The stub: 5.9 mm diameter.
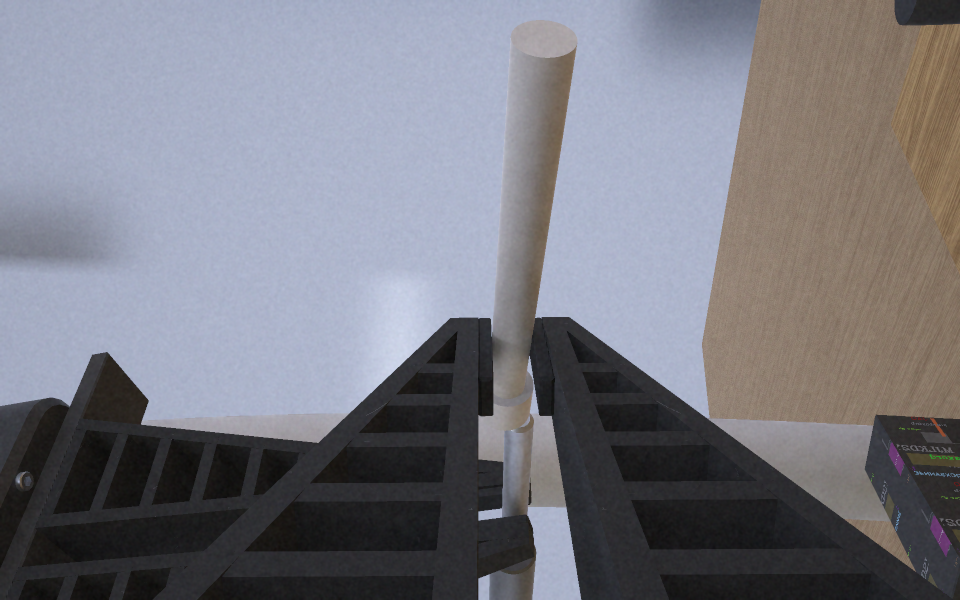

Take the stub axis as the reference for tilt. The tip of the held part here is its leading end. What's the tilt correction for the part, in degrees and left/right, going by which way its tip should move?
3° right
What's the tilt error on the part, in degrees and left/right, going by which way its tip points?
3° left
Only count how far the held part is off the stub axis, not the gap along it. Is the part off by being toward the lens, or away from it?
Toward the lens, 3 mm.
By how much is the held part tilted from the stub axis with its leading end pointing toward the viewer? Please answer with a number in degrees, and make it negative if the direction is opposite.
-5
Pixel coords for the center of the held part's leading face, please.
(504, 409)
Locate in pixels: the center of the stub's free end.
(519, 418)
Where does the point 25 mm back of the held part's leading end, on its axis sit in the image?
(512, 328)
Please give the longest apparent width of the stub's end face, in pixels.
21 px
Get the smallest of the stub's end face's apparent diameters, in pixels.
17 px
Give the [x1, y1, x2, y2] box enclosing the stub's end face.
[508, 410, 529, 427]
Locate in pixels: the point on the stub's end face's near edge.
(519, 427)
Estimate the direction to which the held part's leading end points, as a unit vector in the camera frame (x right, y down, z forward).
[-0.04, 0.64, 0.76]
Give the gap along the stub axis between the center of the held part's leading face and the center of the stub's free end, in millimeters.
6 mm
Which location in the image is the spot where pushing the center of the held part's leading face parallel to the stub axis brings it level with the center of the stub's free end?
(503, 429)
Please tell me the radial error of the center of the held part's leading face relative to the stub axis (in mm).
4 mm
